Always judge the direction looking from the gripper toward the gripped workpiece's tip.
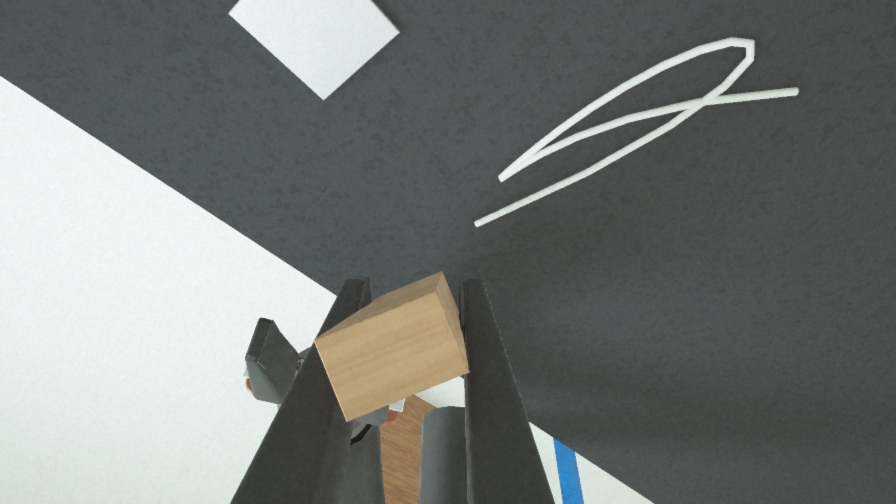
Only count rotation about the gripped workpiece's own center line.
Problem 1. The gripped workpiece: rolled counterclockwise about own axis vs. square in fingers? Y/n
yes
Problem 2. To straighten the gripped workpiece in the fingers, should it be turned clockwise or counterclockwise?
clockwise
